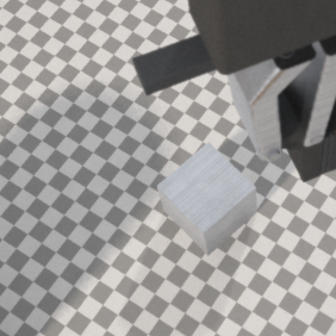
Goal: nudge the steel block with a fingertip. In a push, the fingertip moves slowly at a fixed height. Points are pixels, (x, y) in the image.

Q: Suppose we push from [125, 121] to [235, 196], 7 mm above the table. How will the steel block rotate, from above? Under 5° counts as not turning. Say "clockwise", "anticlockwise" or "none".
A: clockwise
